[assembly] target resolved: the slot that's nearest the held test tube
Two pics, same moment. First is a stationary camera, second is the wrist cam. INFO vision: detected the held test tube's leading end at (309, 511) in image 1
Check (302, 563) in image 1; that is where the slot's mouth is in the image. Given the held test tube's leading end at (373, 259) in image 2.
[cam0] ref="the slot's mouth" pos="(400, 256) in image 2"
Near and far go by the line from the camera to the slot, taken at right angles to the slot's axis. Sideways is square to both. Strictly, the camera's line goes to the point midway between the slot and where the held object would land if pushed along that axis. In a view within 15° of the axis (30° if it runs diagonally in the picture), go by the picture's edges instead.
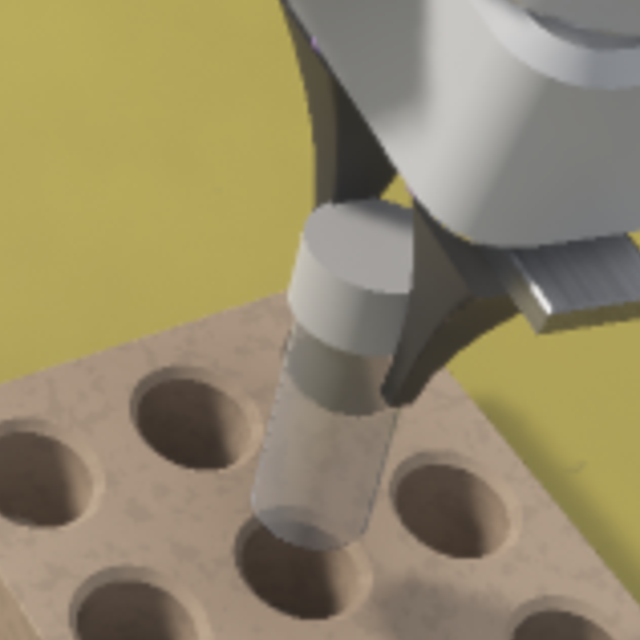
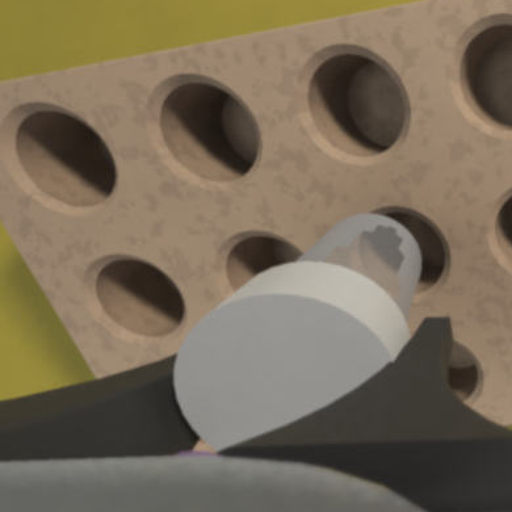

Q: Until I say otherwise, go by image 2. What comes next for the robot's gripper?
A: Tilt the held test tube's back end 9° to the left, pivoting on its tip. Move the held test tube 1 mm to the right and 5 mm toward the bottom of the picture. Then push it straight in.
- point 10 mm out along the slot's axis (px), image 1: (317, 532)
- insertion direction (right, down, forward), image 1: [-0.17, 0.69, 0.70]
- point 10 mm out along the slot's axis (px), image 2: (389, 267)
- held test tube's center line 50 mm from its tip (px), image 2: (320, 346)
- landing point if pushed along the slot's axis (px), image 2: (396, 240)
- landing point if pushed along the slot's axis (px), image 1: (283, 569)
